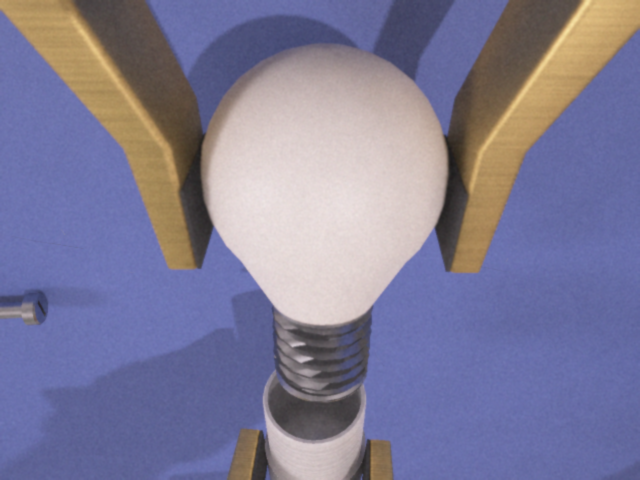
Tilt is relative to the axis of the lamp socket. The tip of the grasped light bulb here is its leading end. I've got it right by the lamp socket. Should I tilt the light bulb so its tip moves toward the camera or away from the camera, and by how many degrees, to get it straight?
Tip away from the camera, 11.7°

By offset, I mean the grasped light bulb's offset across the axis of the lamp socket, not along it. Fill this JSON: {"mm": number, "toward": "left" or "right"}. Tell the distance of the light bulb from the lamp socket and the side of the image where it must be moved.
{"mm": 2.0, "toward": "left"}
